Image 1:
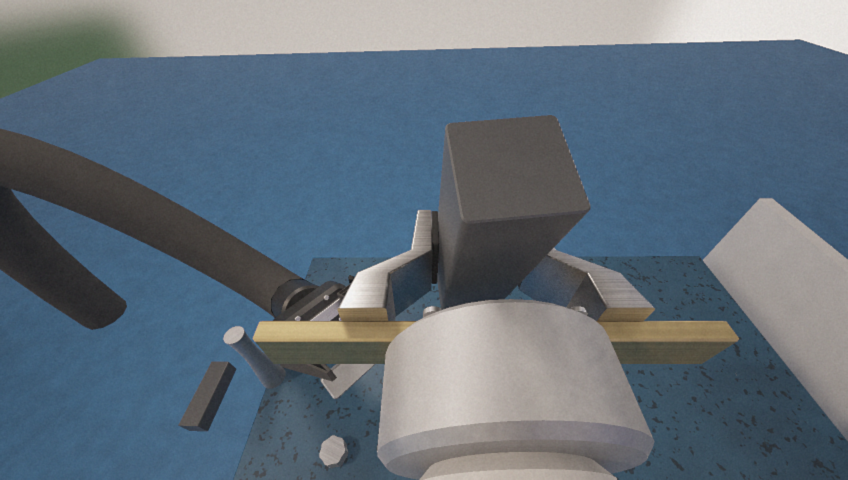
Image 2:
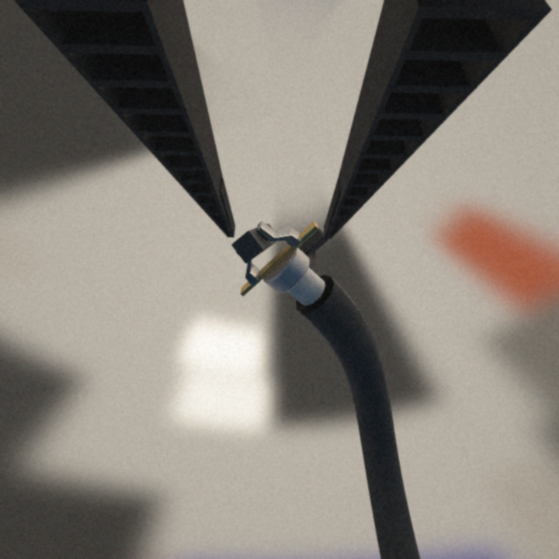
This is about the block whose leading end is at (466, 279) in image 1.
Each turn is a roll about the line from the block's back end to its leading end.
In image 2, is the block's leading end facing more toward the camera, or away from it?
toward

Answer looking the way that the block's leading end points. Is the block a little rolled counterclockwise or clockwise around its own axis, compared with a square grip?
counterclockwise

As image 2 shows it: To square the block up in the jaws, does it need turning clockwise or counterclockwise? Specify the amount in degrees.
counterclockwise, 6.0 degrees

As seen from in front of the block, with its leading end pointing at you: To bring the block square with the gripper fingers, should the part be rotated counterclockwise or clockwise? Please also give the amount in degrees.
counterclockwise, 6.0 degrees

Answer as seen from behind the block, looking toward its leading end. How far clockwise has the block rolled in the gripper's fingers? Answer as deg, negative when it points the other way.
-6.0
